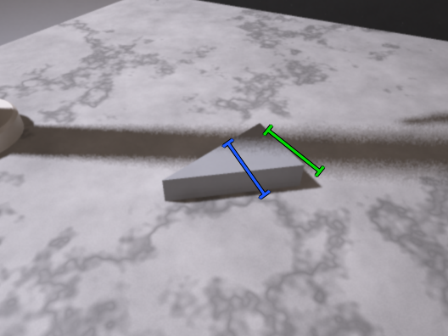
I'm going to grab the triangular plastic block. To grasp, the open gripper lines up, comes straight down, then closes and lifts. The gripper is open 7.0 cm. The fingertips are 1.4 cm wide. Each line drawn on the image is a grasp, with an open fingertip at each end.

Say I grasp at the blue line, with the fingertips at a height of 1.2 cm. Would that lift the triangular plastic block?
Yes
